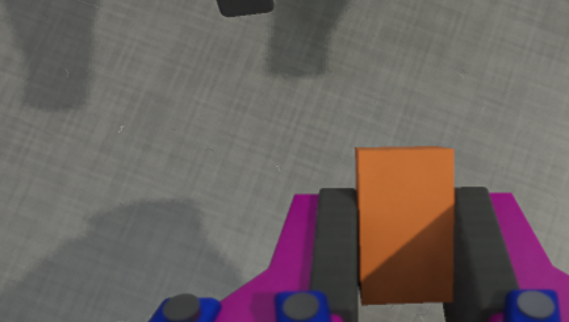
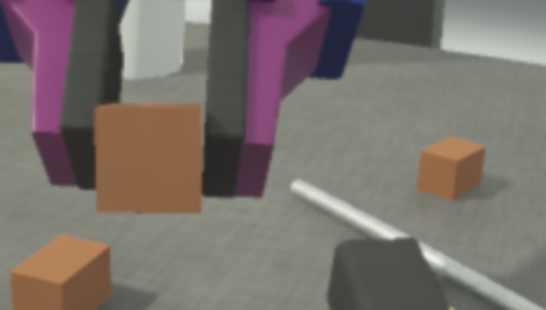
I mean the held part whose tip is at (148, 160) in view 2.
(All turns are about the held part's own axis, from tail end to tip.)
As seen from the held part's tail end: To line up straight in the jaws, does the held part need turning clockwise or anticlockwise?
anticlockwise
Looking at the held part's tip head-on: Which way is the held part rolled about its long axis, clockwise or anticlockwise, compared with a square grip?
anticlockwise
